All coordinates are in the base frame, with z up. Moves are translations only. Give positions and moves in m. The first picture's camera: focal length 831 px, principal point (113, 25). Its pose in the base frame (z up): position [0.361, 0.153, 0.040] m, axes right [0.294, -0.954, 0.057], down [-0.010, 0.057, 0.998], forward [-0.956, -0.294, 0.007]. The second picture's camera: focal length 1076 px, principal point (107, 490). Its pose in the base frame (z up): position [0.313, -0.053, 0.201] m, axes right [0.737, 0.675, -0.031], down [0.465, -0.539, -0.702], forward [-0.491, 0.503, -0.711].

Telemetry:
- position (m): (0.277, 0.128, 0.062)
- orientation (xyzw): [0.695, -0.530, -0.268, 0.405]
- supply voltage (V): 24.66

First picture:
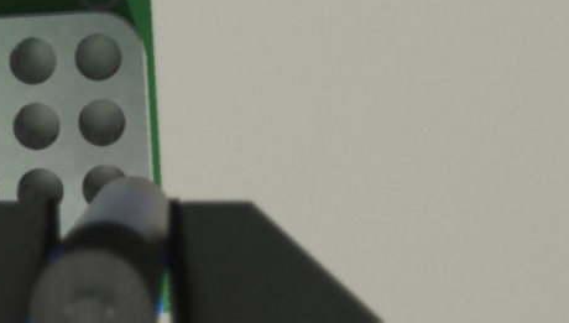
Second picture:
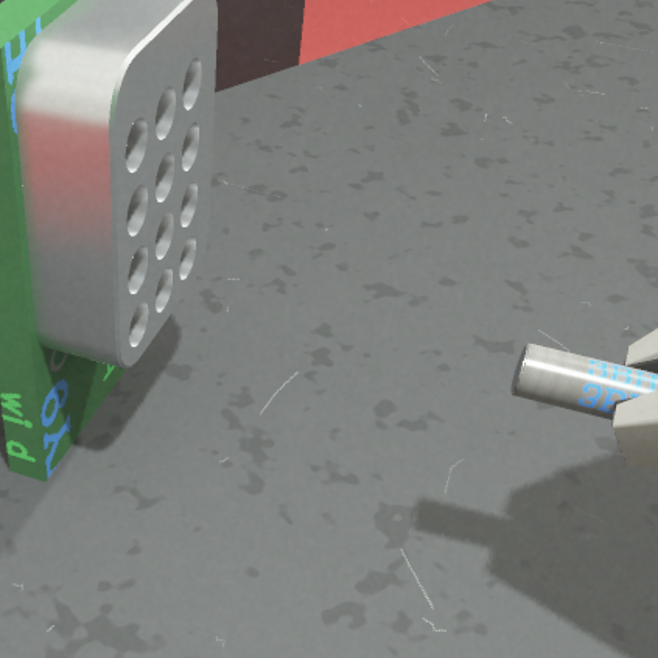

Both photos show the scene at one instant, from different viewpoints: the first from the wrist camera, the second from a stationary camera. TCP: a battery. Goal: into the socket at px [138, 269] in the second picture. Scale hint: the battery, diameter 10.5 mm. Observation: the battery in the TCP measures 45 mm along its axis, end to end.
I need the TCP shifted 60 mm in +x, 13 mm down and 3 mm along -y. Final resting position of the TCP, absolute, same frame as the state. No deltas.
(0.337, 0.125, 0.049)
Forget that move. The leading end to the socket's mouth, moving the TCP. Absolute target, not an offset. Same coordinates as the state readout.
(0.195, 0.108, 0.060)
